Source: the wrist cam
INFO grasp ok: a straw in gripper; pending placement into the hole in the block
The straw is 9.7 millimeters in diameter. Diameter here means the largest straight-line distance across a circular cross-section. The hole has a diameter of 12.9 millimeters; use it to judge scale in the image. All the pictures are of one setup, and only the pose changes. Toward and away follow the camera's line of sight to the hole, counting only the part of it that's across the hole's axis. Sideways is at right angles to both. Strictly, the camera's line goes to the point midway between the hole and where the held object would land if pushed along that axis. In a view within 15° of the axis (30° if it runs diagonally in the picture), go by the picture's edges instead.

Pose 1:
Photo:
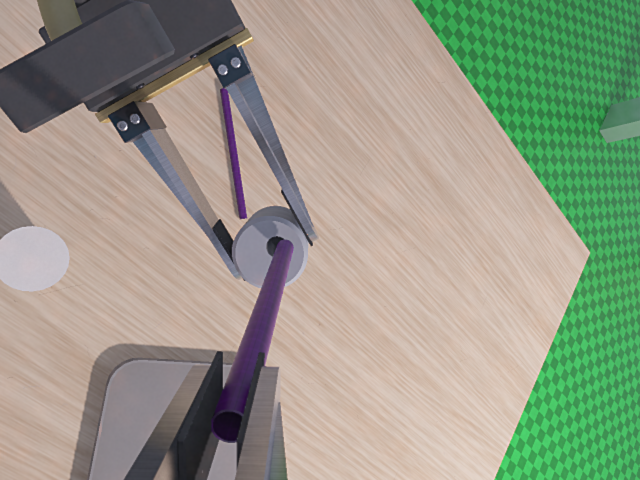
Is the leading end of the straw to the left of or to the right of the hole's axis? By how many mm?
Right, 5.1 mm

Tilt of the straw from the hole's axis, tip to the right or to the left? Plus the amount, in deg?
Right, 2°
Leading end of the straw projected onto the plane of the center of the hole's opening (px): (285, 246)

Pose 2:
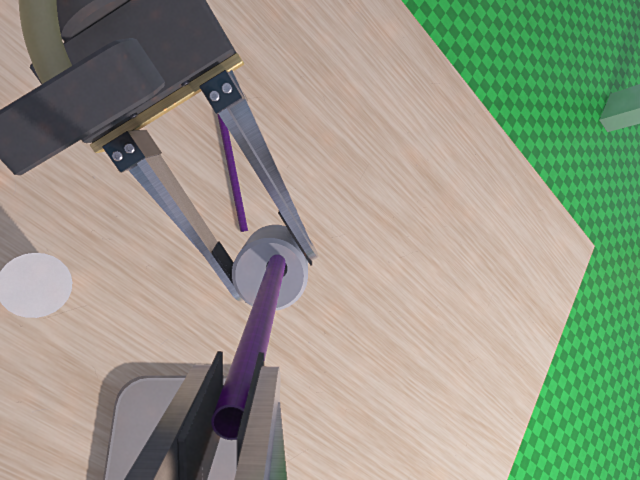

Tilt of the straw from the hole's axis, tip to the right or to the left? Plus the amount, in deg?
0°
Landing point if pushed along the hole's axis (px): (277, 261)

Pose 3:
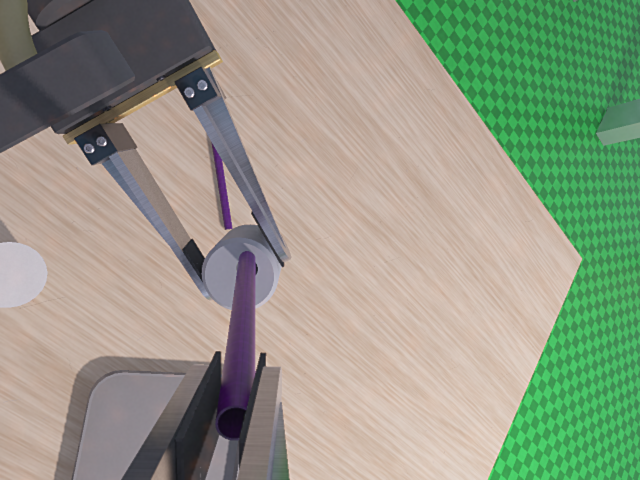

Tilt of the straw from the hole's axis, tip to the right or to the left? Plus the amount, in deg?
Left, 6°
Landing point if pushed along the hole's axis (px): (247, 258)

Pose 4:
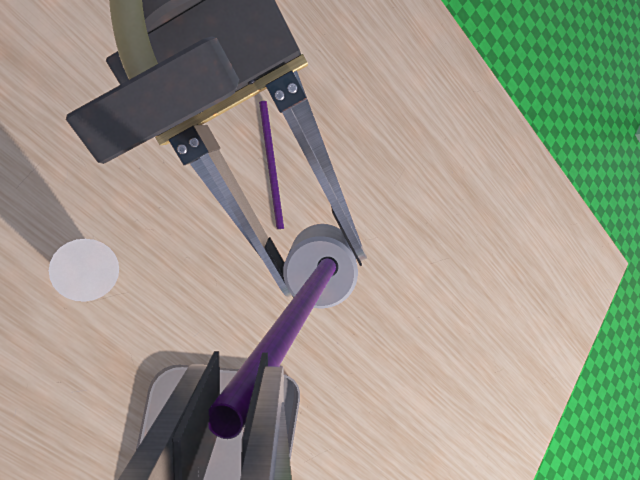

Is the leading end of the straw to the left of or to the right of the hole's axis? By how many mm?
Left, 0.1 mm

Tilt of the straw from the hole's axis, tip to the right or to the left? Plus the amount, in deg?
Right, 8°
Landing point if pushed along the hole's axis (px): (327, 263)

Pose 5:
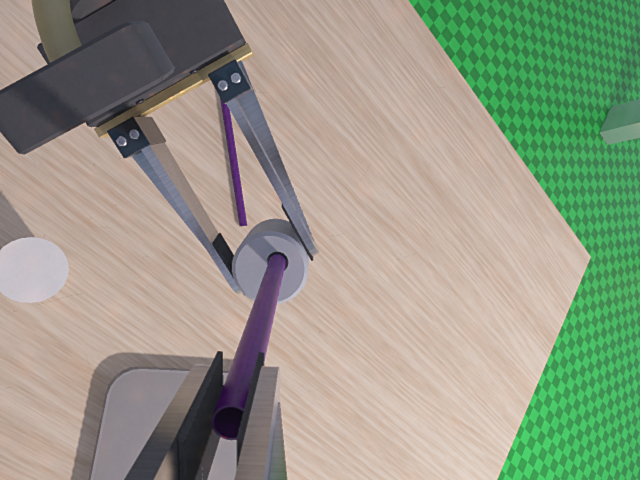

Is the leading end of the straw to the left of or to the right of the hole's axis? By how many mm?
0.0 mm

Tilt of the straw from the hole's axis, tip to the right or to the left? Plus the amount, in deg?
0°
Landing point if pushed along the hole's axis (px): (277, 262)
